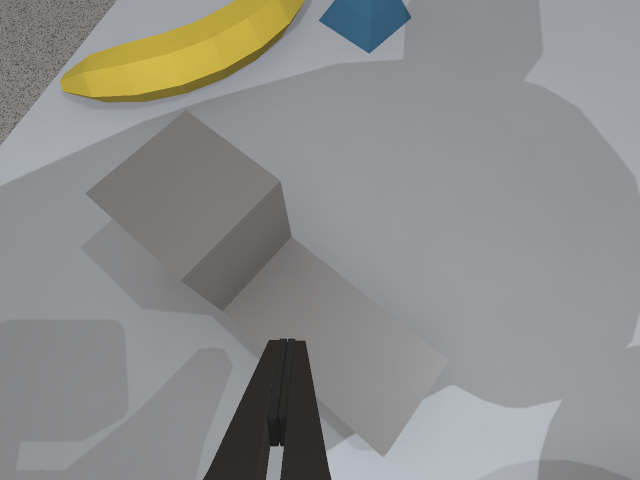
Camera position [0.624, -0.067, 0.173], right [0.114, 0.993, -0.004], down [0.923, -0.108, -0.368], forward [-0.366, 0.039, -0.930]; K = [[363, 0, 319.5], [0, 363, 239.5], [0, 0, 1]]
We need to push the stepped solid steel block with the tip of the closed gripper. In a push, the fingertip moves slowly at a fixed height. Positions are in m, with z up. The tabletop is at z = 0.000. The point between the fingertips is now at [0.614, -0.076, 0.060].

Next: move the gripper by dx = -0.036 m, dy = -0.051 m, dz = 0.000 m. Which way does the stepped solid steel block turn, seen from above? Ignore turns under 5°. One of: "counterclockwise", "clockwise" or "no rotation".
clockwise

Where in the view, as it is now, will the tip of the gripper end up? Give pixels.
[123, 256]

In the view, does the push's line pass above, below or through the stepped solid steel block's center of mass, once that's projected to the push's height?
Below it

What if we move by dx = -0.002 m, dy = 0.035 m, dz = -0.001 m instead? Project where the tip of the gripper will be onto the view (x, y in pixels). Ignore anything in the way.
[400, 330]

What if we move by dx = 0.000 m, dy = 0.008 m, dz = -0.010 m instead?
[315, 351]

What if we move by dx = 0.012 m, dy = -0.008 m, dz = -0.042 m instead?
[280, 394]

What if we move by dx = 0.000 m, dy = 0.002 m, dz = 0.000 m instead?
[295, 350]

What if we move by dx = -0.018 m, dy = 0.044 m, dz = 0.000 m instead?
[420, 276]

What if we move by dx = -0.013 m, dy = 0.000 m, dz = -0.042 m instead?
[294, 328]
